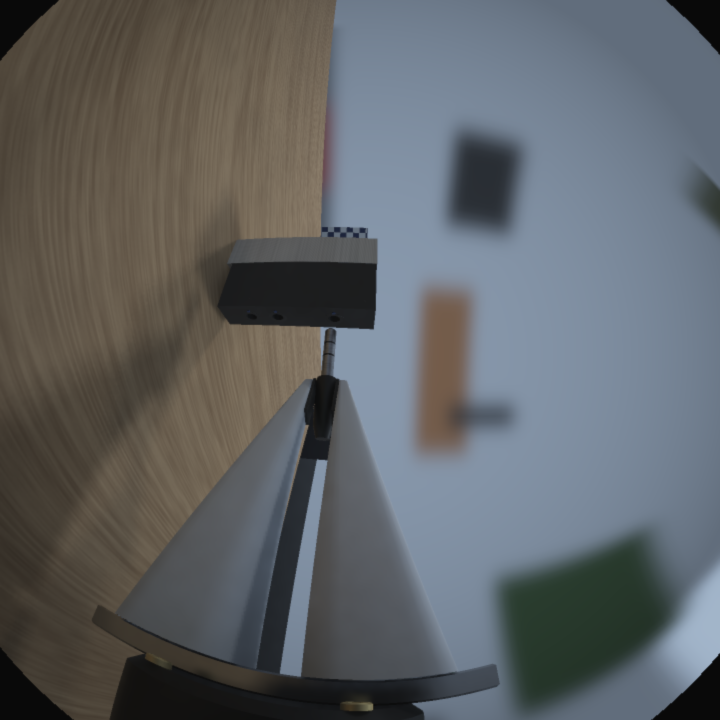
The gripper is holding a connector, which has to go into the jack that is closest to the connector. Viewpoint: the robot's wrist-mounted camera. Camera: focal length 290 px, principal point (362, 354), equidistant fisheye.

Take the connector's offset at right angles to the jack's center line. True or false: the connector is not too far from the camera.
True

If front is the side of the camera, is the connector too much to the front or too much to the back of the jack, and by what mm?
Too much to the front, 1.9 mm.

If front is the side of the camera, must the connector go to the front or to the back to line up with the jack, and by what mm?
To the back, 1.9 mm.

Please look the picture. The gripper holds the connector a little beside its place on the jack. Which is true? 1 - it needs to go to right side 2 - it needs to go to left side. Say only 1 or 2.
1

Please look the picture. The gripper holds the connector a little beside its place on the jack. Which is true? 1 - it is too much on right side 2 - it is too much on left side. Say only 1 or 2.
2

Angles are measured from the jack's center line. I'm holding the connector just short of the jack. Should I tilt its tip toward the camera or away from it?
Toward the camera.

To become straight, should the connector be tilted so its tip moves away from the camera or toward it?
It should be tilted so its tip moves toward the camera.
